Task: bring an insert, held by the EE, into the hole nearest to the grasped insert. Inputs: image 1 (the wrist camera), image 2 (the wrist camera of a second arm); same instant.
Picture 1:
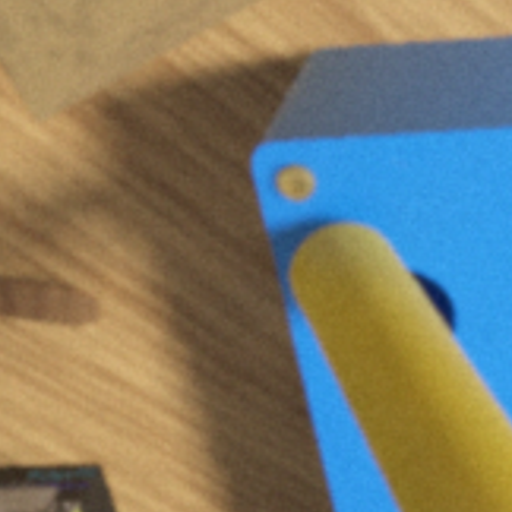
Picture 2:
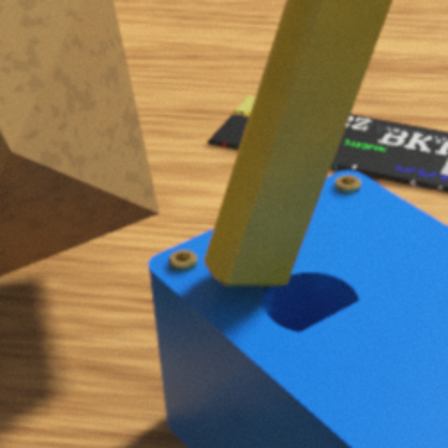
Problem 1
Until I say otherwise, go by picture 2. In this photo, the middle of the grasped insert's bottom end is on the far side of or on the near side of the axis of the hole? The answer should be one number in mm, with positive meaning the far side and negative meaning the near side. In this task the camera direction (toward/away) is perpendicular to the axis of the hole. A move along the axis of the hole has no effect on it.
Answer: +3.5
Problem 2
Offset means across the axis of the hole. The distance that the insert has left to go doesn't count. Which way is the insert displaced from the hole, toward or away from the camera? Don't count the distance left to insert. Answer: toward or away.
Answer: away
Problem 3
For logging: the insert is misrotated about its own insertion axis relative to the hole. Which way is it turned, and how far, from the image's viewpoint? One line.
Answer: clockwise 8 degrees
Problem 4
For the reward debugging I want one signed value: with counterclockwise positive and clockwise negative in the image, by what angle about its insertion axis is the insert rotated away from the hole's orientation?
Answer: -8°
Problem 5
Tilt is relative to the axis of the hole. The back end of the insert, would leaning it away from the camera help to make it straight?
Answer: No
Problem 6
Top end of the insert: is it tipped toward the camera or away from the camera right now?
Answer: away
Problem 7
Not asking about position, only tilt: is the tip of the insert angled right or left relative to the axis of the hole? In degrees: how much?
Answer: left, 18 degrees
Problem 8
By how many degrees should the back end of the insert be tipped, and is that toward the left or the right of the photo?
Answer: 18°, toward the left.
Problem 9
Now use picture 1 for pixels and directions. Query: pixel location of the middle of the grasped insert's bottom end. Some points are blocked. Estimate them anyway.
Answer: (342, 269)
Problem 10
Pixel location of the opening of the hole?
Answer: (401, 317)
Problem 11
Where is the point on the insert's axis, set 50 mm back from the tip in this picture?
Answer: (461, 475)
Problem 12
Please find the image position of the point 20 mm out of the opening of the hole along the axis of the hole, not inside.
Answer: (385, 395)
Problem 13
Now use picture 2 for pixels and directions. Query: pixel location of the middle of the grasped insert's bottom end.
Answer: (243, 276)
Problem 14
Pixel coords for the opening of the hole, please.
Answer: (311, 301)
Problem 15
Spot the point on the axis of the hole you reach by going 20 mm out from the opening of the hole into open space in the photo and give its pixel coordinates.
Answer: (314, 201)
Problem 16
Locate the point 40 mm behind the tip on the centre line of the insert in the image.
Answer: (324, 43)
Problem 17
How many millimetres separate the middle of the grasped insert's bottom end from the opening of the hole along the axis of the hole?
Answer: 2.6 mm
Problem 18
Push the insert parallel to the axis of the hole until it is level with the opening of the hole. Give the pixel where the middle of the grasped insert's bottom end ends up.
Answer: (244, 288)
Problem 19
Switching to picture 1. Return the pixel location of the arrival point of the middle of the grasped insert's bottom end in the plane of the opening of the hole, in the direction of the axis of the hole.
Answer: (344, 260)
